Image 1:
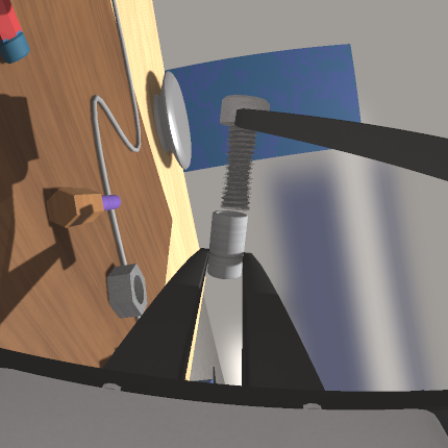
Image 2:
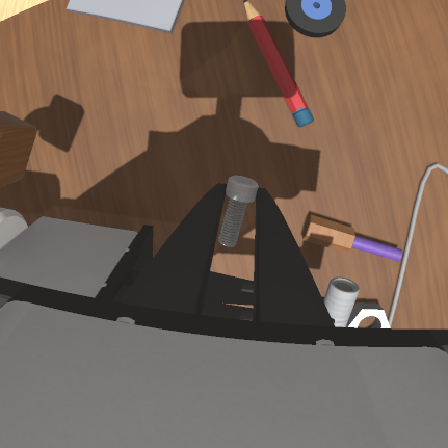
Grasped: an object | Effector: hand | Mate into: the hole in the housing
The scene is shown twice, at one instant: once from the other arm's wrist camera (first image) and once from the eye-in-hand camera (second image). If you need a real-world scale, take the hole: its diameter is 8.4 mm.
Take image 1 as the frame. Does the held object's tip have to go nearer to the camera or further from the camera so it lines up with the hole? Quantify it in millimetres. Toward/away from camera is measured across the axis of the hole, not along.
further, 56 mm

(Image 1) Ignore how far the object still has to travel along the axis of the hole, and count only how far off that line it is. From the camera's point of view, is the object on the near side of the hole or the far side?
The near side.

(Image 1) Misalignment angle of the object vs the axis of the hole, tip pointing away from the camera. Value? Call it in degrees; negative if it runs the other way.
-4

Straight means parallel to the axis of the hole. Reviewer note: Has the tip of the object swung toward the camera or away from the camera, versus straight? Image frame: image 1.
The tip has swung 4° toward the camera.

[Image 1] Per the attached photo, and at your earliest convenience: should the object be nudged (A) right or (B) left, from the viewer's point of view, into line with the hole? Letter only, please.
B

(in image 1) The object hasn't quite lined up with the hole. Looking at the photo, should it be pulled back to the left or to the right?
It should be pulled back to the left.

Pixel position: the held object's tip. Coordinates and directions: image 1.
[234, 208]

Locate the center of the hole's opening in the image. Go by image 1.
[230, 213]

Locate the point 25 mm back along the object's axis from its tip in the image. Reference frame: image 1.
[244, 113]

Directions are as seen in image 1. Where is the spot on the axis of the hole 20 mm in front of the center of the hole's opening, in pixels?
[235, 164]

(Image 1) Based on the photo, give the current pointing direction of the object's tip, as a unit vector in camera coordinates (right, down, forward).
[-0.10, 0.98, 0.17]

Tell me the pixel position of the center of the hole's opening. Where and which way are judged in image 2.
[344, 284]

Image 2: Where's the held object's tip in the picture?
[227, 242]

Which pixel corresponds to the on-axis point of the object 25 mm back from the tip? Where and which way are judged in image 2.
[241, 188]

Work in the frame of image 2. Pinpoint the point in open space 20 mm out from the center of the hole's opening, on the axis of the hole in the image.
[357, 246]

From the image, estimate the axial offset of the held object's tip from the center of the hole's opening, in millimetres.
11 mm

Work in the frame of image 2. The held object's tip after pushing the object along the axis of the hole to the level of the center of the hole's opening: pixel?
[222, 265]

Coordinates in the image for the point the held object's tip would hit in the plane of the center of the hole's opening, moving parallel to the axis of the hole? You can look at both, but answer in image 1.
[230, 251]
